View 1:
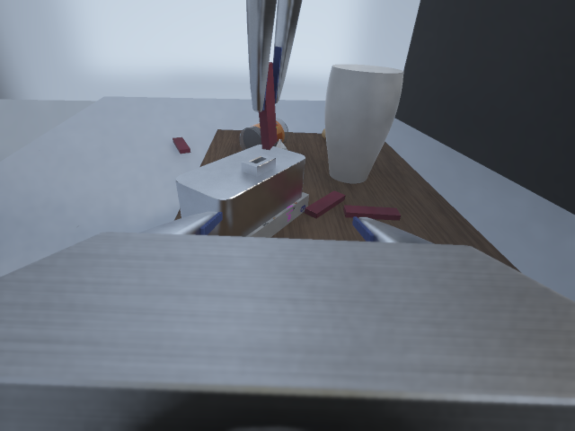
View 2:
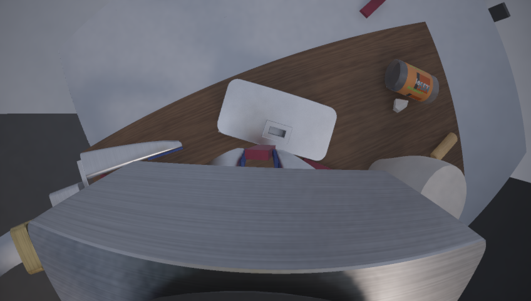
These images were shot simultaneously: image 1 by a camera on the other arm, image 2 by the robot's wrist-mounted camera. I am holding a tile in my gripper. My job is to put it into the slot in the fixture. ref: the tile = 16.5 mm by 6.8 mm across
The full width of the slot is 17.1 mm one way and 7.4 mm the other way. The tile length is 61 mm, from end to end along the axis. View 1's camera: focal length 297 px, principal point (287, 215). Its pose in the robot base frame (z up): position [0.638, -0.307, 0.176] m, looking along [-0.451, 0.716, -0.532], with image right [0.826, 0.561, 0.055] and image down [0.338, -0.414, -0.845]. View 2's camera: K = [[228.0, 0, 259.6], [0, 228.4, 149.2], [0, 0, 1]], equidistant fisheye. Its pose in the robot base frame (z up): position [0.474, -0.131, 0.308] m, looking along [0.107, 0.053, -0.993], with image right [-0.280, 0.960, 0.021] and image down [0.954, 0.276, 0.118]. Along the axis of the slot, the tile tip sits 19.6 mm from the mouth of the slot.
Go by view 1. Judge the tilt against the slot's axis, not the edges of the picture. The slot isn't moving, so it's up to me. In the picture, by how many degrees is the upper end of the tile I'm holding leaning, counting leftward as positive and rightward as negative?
6°
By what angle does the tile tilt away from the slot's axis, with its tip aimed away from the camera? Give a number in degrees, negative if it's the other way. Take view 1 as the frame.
+8
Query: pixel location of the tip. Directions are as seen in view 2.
(266, 148)
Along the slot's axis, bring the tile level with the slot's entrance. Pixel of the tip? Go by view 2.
(265, 146)
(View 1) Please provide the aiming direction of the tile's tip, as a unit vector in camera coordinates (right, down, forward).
[0.03, 0.76, 0.65]
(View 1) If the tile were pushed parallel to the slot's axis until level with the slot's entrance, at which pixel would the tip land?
(269, 167)
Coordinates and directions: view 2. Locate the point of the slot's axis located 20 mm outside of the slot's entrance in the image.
(279, 132)
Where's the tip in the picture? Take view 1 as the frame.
(269, 145)
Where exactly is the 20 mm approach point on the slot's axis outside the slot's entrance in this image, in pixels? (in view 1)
(259, 138)
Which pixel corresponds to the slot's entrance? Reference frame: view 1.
(258, 159)
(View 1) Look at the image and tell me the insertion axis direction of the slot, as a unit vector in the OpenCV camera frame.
[-0.06, 0.84, 0.53]
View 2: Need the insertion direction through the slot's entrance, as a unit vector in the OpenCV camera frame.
[-0.02, -0.12, 0.99]
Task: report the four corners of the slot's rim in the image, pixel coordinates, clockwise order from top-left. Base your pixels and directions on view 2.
(270, 126), (286, 131), (284, 137), (268, 133)
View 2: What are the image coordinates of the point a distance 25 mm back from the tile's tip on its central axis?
(263, 150)
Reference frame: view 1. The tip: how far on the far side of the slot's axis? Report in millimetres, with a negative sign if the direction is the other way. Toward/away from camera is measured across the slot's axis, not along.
-16.5
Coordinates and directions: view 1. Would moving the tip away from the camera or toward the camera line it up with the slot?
Away
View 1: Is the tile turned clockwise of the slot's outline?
No.
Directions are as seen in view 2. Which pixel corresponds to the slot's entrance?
(277, 132)
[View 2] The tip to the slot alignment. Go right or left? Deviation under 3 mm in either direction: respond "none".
Right
